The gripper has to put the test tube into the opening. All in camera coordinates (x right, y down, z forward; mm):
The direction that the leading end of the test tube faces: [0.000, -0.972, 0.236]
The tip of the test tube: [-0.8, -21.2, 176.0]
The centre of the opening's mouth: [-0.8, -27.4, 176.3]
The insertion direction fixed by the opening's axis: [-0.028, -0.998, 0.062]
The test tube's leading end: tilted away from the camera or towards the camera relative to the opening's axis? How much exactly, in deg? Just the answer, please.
away, 10°
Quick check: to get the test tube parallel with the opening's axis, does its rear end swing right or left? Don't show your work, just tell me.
right
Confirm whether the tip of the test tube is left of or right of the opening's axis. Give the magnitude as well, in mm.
left, 0.2 mm
